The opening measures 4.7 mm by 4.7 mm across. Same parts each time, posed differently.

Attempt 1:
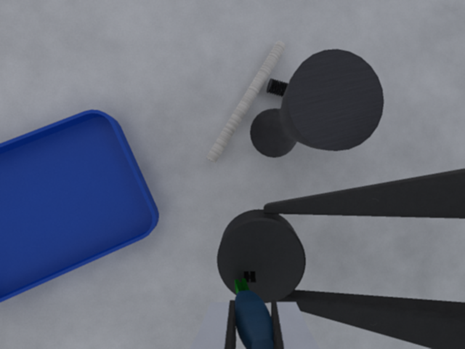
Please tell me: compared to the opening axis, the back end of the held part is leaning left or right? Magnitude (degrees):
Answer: Right, 12°
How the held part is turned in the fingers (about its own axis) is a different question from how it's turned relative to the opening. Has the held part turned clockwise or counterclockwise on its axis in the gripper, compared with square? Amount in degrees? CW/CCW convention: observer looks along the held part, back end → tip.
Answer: 0°
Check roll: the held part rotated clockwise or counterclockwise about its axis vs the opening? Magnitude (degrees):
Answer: 0°
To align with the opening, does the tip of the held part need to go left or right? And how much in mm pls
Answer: Right, 4 mm
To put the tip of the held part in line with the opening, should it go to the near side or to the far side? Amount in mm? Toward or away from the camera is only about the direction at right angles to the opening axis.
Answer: Near side, 2 mm
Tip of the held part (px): [239, 283]

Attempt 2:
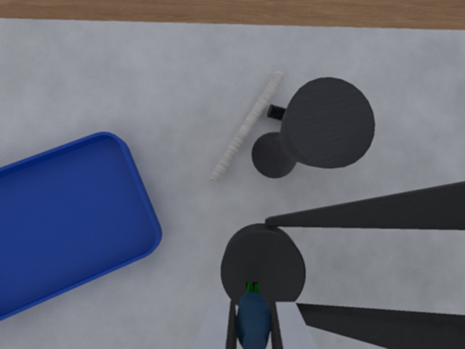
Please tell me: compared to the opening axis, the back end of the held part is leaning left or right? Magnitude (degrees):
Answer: 0°
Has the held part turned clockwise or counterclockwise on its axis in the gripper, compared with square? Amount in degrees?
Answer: Clockwise, 13°
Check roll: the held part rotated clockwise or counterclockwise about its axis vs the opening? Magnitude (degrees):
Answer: Clockwise, 13°
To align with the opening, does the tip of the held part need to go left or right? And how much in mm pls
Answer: 0 mm
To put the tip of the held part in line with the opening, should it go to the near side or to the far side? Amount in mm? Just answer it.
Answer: Far side, 2 mm
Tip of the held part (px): [252, 287]

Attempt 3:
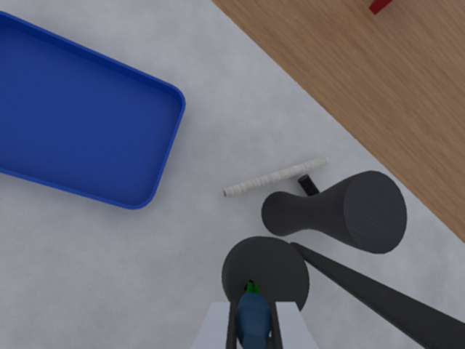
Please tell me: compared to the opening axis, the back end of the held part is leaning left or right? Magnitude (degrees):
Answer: Left, 12°
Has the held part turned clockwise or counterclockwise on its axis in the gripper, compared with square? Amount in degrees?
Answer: Clockwise, 12°
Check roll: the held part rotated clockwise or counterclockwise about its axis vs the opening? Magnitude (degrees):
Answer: Counterclockwise, 26°
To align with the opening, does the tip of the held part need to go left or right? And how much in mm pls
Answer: 0 mm
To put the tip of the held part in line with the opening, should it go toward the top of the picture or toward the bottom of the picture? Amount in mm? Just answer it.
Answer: 0 mm
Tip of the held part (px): [252, 288]

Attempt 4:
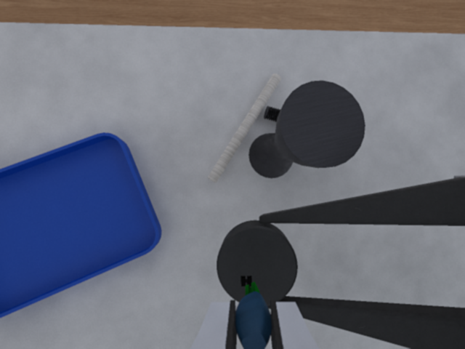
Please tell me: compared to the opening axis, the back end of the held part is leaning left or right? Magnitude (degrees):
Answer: 0°
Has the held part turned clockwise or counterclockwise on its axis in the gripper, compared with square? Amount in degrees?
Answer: Counterclockwise, 25°
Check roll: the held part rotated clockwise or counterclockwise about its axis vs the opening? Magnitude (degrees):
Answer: Counterclockwise, 25°
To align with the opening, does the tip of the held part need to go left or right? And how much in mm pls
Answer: Left, 3 mm
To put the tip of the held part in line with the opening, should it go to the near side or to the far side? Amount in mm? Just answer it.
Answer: Far side, 1 mm
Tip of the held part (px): [252, 288]

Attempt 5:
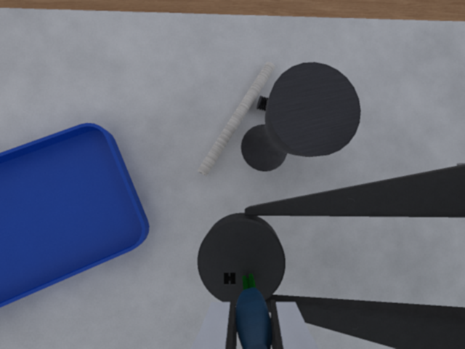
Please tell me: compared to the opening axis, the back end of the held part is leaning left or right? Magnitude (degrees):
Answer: Right, 5°
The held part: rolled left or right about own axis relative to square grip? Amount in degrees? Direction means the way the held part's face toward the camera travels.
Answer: Left, 15°
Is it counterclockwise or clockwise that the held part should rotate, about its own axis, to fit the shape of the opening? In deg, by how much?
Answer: Clockwise, 15°
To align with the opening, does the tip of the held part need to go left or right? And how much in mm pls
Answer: Left, 8 mm
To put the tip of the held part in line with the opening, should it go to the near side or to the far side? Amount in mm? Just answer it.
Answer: Far side, 1 mm
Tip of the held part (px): [248, 279]
